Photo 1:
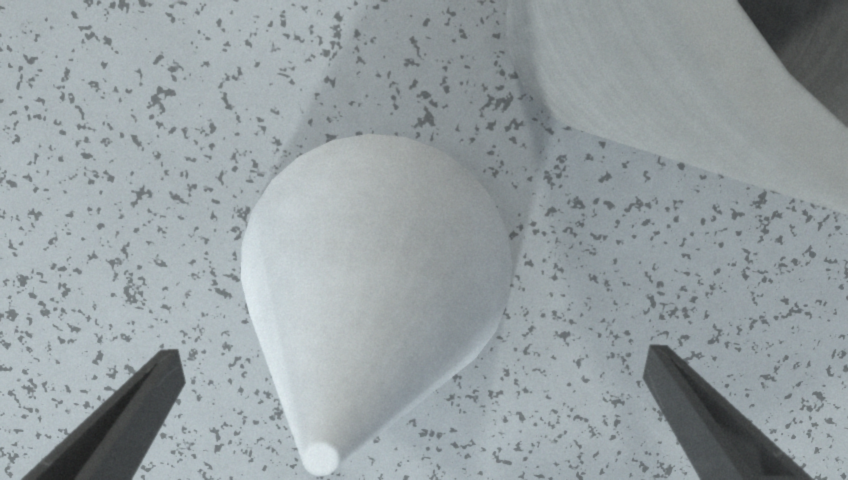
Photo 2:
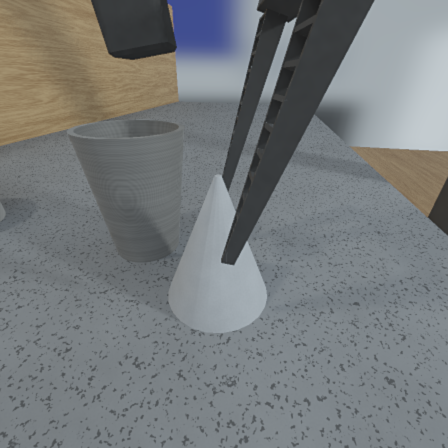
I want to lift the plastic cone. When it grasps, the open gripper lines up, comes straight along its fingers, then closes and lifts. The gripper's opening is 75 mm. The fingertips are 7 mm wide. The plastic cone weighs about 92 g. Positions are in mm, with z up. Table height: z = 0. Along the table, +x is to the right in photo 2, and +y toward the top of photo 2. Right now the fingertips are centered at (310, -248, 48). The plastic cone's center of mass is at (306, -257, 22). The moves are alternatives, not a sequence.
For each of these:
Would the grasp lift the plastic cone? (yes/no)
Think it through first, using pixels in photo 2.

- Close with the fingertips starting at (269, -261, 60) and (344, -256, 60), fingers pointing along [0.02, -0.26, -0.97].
Open fingertips: (150, 215) and (284, 212)
Their height above the table: 60 mm
Way in: clear.
The fingers overlap it by 22 mm from their tips.
Width at the pads: 20 mm
Once gripped, the pads press on it about 20° from head-on.
Weight: about 92 g
Center of mass: (217, 265)
The pads can hold that.
Answer: yes

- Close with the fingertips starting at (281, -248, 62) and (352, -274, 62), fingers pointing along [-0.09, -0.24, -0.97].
Open fingertips: (176, 203) and (307, 227)
Their height above the table: 62 mm
Way in: clear.
The fingers overlap it by 20 mm from their tips.
Width at the pads: 18 mm
Once gripped, the pads press on it about 20° from head-on.
Weight: about 92 g
Center of mass: (217, 265)
The pads can hold that.
Answer: yes

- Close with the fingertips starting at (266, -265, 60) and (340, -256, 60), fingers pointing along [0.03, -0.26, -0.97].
Open fingertips: (142, 219) and (277, 212)
Their height above the table: 60 mm
Way in: clear.
The fingers overlap it by 22 mm from their tips.
Width at the pads: 21 mm
Once gripped, the pads press on it about 20° from head-on.
Weight: about 92 g
Center of mass: (217, 265)
The pads can hold that.
Answer: yes
